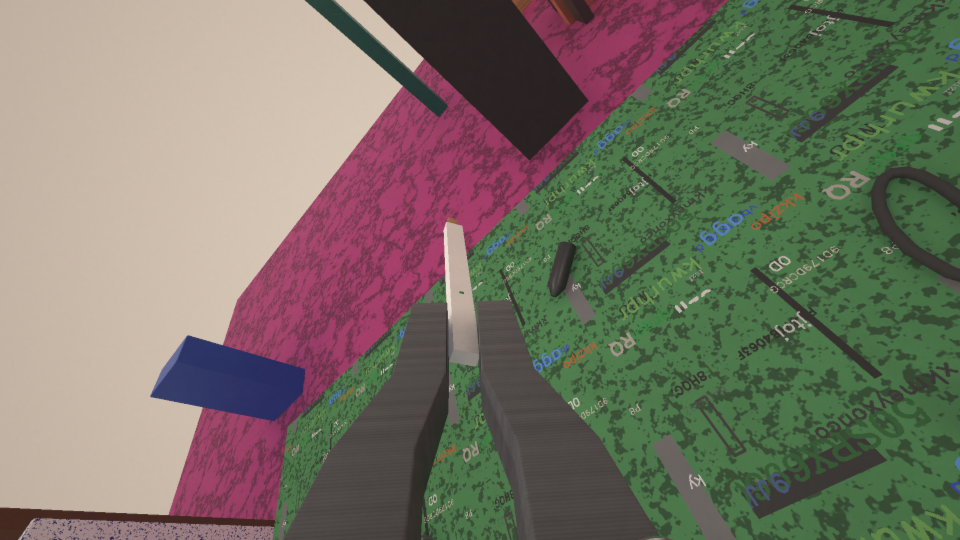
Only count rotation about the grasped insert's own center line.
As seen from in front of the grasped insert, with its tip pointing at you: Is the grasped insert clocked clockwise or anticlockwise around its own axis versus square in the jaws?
anticlockwise
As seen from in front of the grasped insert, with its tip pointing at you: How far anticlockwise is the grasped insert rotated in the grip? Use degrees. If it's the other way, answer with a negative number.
18
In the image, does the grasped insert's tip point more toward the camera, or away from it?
away
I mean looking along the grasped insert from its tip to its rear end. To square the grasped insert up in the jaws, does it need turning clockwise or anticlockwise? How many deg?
clockwise, 18 degrees
